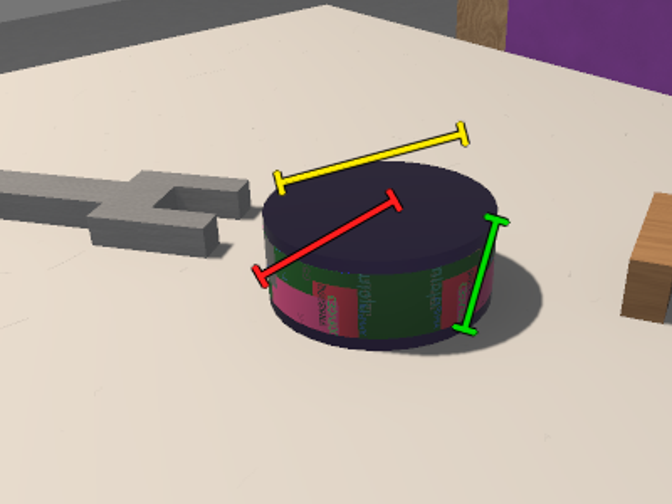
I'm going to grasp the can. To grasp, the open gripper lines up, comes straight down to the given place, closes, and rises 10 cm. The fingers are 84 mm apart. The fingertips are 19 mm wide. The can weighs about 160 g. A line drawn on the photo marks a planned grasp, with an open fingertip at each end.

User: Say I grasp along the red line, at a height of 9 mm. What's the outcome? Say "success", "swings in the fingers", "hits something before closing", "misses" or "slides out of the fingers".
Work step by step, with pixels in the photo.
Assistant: Open fingertips: [260, 276] and [394, 200]
Way in: a finger hits the can at [272, 221].
Answer: hits something before closing
